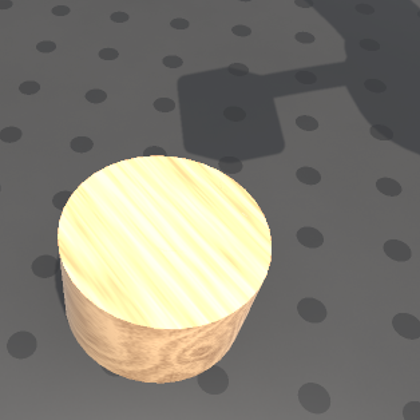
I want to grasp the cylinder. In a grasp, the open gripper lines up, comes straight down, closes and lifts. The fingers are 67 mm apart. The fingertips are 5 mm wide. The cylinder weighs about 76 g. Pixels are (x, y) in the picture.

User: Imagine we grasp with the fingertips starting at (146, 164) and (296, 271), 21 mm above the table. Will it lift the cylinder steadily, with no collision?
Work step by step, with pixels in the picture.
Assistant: Way in: clear.
The fingers overlap it by 19 mm from their tips.
They only catch its edge, so the first finger pushes it aside.
Answer: No.
